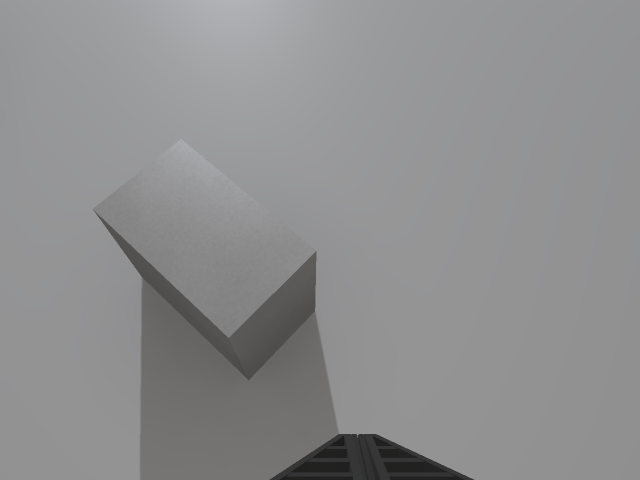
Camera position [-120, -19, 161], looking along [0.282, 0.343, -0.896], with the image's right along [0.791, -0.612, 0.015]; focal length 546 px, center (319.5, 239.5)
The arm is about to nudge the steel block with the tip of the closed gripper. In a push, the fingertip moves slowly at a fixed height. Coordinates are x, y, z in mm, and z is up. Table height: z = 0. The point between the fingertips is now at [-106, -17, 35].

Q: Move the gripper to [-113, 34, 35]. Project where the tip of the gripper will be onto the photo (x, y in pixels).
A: [203, 298]

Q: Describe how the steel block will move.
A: It slides, and turns clockwise by about 20° (seen from above).
